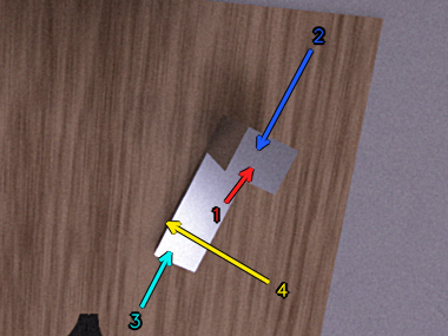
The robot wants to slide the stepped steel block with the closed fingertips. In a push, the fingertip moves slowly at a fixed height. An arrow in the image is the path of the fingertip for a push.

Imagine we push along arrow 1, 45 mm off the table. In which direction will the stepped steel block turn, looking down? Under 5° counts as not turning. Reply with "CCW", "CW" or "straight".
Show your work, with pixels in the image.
The push goes from [226, 201] to [250, 169].
In the image, it goes mostly up.
The center of mass is at [229, 172]. Projected to the push's height, it's at [238, 180].
The push's line passes through the center of mass.
Pushing up, through the center of mass, slides it with almost no turn.
Answer: straight
